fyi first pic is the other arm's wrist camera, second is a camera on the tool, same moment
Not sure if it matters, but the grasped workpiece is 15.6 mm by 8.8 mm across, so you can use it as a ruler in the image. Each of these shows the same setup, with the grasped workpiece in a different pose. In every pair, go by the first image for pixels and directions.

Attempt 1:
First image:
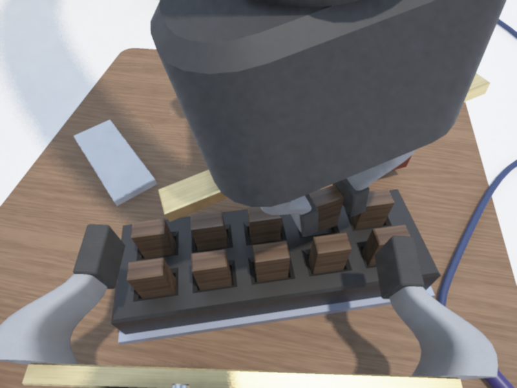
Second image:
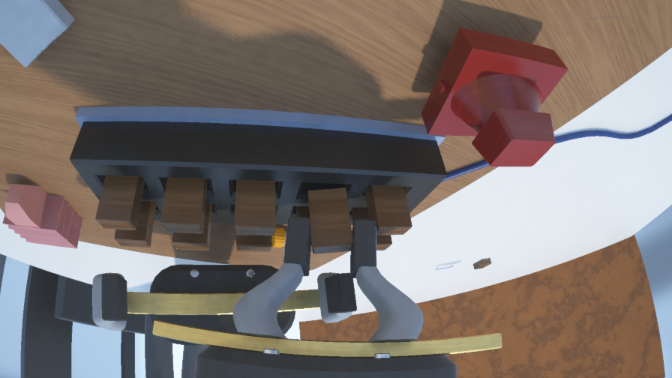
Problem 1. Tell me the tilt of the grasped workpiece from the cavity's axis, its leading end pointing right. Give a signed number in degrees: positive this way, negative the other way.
1
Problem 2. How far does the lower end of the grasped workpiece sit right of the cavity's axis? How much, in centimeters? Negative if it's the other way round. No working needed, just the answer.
0.18
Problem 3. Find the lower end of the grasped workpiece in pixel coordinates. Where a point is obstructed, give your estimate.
x=320, y=224
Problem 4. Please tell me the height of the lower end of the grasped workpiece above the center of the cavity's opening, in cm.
0.03 cm

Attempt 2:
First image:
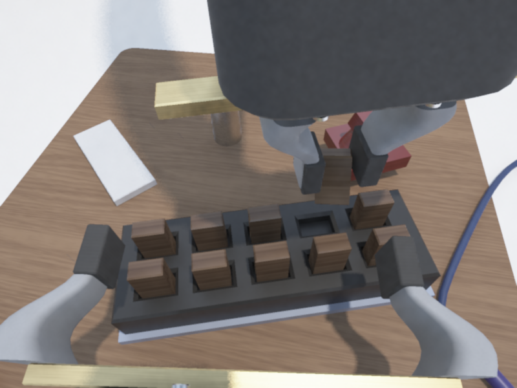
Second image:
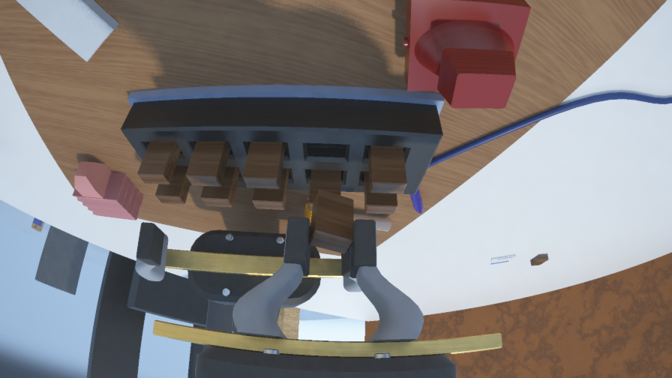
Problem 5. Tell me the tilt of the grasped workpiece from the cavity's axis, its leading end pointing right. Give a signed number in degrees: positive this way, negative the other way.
9
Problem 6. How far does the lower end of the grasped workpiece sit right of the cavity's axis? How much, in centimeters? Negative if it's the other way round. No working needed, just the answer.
0.47
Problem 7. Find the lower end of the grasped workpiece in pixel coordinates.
x=331, y=200
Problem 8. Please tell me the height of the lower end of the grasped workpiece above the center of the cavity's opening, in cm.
2.39 cm

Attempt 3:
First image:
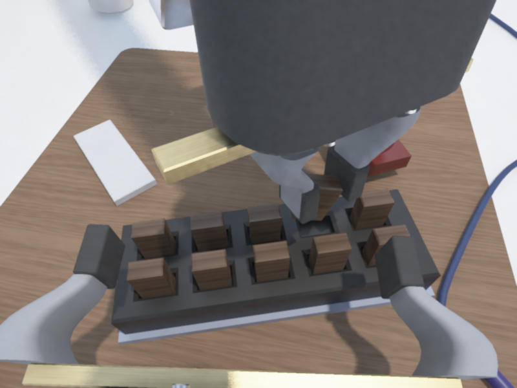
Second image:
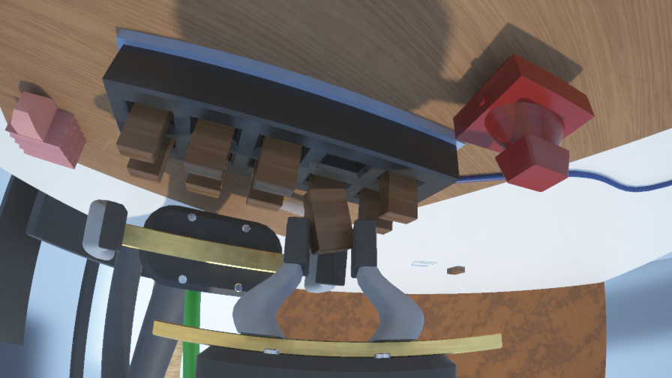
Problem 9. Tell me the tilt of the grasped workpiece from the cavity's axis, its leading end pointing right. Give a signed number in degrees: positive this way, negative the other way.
-16
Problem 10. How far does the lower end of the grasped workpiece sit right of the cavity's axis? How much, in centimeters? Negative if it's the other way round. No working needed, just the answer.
-0.69
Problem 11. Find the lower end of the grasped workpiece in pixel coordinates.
x=304, y=213
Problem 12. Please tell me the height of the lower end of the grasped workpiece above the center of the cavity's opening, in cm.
1.34 cm

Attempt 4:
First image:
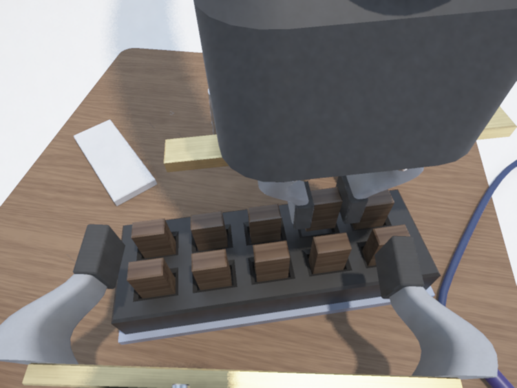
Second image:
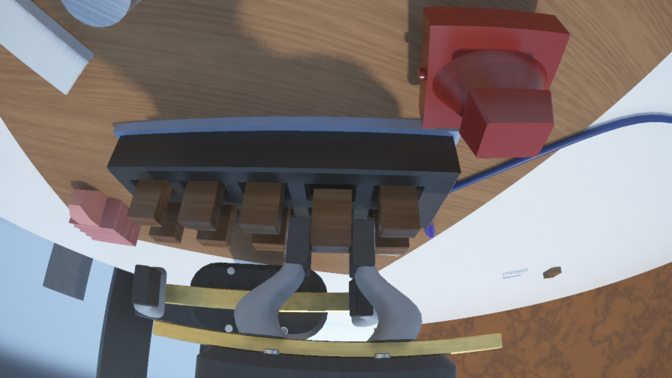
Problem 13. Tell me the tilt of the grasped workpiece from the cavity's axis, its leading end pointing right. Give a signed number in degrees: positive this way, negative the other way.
0
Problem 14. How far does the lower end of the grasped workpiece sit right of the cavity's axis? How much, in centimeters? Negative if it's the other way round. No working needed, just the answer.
0.08
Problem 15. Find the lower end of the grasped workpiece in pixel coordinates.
x=318, y=223
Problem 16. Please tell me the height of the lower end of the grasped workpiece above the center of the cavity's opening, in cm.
0.02 cm

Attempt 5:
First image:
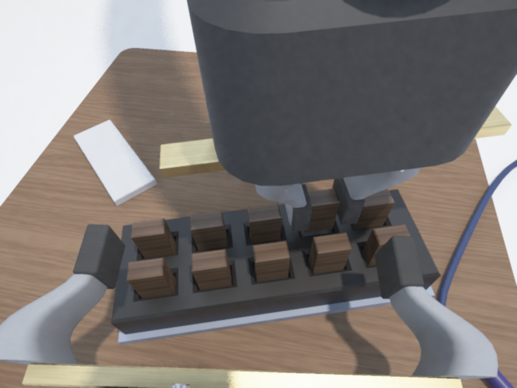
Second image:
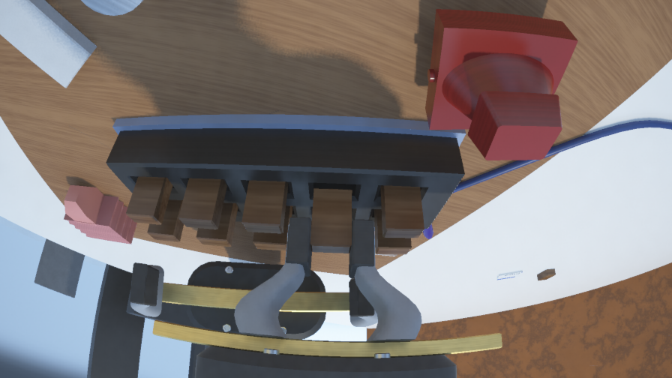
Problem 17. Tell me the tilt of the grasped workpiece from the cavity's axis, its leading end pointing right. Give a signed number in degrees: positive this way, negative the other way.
0
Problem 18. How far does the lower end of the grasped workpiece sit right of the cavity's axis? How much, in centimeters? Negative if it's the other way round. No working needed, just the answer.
-0.04
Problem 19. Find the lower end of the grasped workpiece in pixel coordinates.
x=315, y=224
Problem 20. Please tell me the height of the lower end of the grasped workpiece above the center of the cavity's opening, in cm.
0.02 cm
